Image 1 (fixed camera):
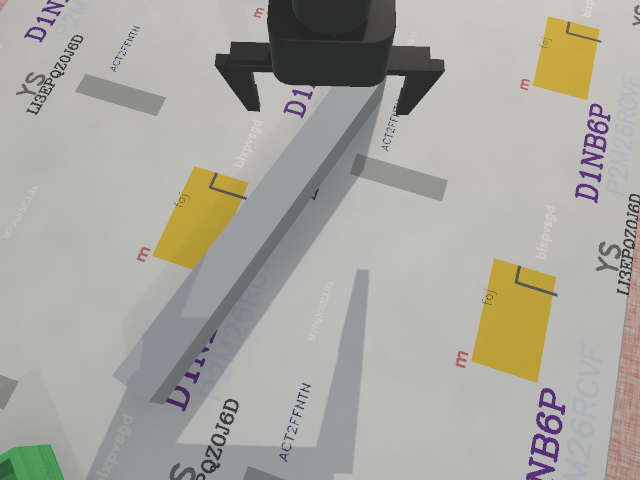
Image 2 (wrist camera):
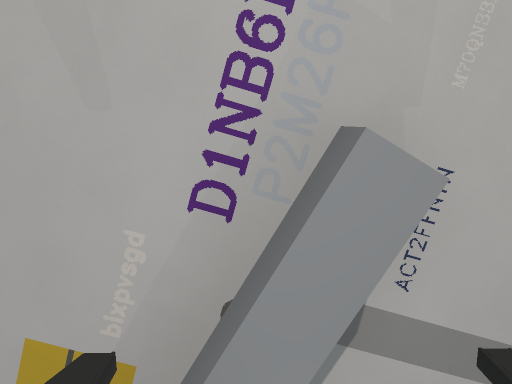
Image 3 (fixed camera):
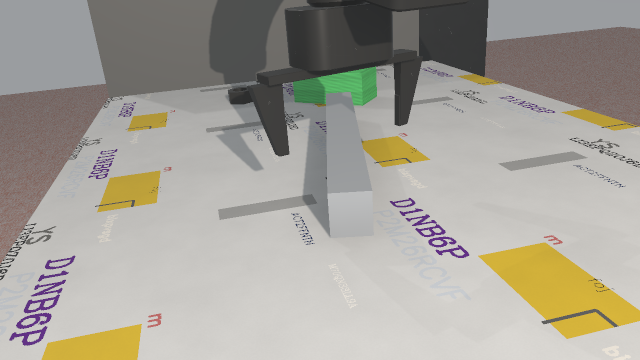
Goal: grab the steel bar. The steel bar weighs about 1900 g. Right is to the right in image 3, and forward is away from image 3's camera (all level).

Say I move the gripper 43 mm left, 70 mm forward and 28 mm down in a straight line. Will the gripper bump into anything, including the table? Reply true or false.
true
